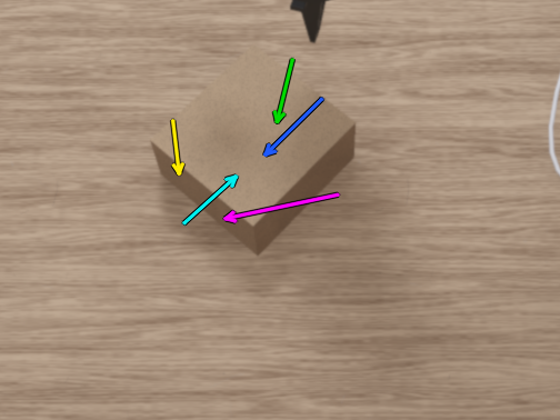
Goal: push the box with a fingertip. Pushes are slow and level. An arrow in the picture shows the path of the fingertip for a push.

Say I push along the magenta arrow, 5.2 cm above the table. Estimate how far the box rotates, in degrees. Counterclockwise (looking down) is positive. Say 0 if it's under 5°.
-21
